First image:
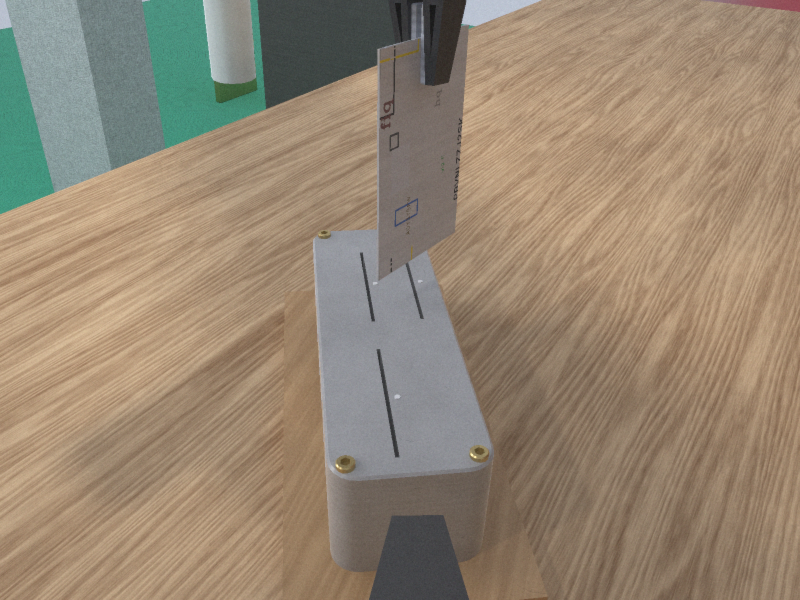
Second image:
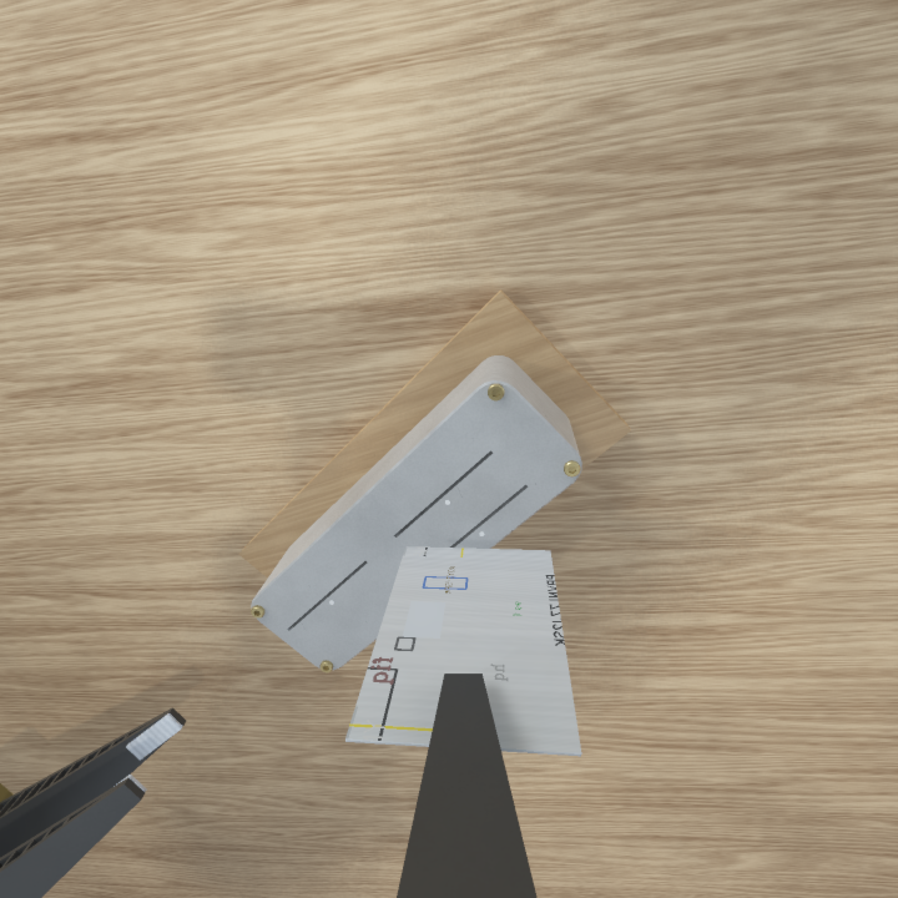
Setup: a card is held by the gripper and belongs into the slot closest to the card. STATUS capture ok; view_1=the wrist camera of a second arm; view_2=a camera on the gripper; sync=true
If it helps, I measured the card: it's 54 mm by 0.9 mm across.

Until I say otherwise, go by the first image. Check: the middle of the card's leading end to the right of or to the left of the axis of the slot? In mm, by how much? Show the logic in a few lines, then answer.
Leading end at (418, 255), slot at (412, 282)
Gap along the axis ≈ 12.9 mm
Pushed straight in, it lands at (417, 282)
Its miss has a component of 4.9 px to the right
Scale that way ≈ 2.39 px/mm
Offset = 4.9 / 2.39 = 2.1 mm
Final answer: right, 2.1 mm
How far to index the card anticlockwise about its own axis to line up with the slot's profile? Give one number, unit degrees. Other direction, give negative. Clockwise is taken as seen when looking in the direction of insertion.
+44
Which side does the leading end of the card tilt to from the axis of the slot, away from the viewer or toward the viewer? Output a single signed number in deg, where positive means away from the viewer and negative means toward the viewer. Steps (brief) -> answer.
Leading end at (418, 255)
50 mm back along its center line: (422, 136)
If it were straight, that would be at (423, 137)
The difference has a component of 1.0 px away from the viewer
At about 0.95 px/mm, that's 1.0 / 0.95 = 1.1 mm
Its rear end leans asin(1.1 / 50) = 1° that way, so its leading end points toward the viewer
Final answer: -1
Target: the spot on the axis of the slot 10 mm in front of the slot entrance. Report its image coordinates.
(412, 261)
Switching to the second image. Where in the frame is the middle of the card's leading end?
(477, 549)
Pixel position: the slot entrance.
(475, 528)
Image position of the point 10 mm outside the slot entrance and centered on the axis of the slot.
(474, 541)
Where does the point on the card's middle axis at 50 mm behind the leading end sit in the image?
(469, 640)
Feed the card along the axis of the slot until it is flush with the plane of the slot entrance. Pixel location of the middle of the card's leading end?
(479, 531)
